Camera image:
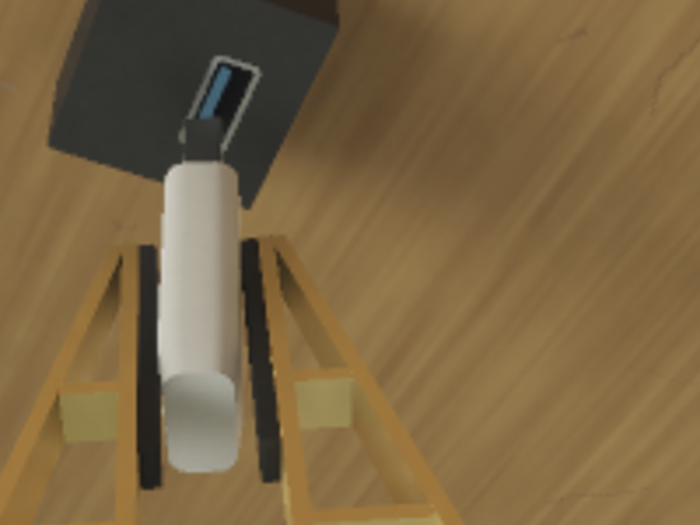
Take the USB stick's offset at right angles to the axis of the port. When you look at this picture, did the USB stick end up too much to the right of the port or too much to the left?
left
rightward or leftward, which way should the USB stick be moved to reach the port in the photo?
rightward
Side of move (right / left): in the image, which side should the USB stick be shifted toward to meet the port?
Right
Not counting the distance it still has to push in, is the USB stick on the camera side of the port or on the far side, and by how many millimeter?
On the far side, 3.8 mm.
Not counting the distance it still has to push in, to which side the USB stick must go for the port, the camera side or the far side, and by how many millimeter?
To the camera side, 3.8 mm.
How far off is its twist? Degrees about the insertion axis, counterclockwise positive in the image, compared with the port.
+23
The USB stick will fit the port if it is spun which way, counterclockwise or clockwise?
clockwise
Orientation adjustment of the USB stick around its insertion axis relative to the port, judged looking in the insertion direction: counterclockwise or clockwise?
clockwise
